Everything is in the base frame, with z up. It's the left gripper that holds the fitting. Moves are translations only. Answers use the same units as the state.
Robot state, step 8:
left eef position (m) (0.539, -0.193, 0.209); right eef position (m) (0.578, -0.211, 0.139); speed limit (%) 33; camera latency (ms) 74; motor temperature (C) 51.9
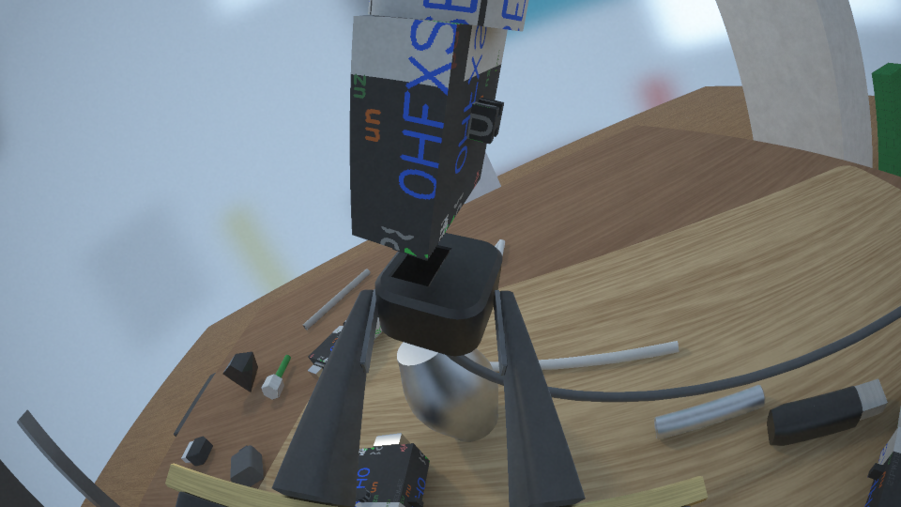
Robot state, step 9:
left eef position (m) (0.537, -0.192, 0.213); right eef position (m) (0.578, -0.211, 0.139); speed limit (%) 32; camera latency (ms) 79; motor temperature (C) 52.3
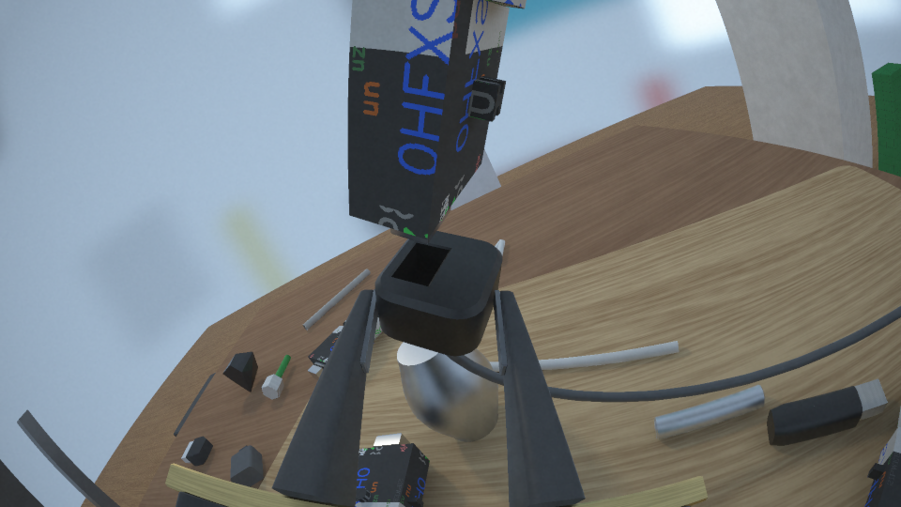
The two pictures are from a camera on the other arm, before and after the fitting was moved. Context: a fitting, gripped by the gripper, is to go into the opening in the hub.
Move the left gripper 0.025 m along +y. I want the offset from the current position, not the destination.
(0.000, 0.025, 0.000)
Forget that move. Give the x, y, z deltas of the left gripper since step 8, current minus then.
(-0.002, 0.001, 0.004)
